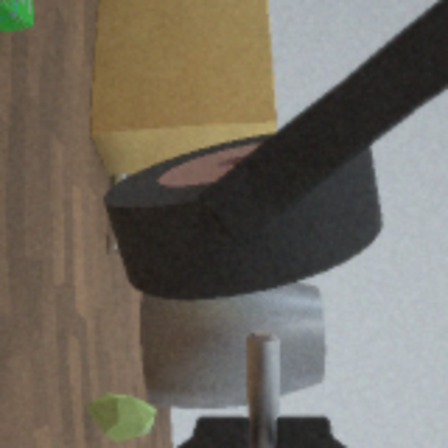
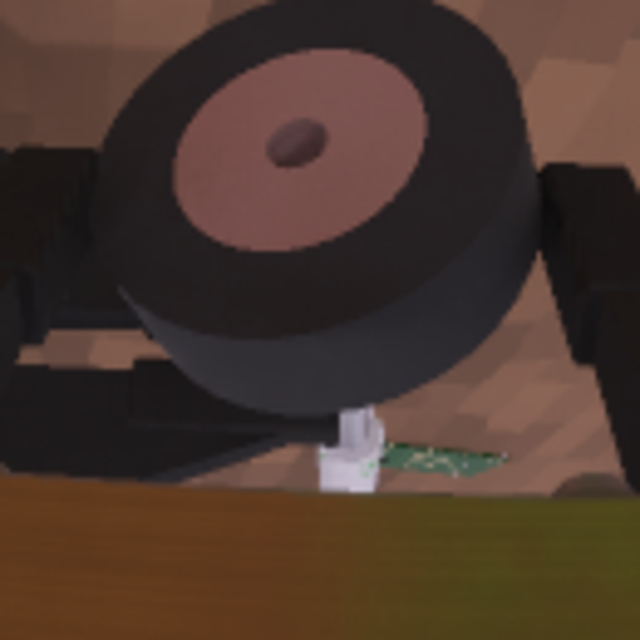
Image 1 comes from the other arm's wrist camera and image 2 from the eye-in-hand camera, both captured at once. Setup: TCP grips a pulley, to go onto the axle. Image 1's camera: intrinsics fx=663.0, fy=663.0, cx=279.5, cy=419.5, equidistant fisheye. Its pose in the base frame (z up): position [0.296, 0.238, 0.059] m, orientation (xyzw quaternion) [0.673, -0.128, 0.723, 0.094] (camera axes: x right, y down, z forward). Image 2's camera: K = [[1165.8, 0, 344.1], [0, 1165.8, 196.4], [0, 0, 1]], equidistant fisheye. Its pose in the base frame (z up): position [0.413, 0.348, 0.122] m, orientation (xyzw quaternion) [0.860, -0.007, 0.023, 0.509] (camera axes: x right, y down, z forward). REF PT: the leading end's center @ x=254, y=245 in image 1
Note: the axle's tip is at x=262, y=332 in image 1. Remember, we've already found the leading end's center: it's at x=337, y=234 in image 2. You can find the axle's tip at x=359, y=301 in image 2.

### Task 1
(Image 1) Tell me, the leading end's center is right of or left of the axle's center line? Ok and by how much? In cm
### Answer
0.15 cm left

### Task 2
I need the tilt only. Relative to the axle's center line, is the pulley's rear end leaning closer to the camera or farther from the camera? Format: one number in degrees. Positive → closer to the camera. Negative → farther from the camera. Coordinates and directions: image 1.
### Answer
16

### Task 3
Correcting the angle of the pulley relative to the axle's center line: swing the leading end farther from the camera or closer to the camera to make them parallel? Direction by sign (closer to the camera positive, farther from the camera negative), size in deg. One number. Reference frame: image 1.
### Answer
16

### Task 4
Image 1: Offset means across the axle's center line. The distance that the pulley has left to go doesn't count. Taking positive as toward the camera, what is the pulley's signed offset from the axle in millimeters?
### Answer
+3.0 mm

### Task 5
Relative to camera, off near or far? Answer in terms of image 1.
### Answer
Near

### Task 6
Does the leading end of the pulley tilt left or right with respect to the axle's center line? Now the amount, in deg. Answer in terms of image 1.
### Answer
12° right

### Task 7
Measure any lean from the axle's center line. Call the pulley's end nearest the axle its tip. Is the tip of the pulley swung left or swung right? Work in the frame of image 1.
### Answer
It's swung right.
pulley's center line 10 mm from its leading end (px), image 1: x=241, y=192
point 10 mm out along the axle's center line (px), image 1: x=262, y=279
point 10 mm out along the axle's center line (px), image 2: x=361, y=269
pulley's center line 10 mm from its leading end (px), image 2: x=312, y=178
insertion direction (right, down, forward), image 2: [-0.01, 0.45, 0.89]
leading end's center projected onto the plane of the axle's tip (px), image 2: x=336, y=290
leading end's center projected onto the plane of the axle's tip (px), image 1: x=254, y=335
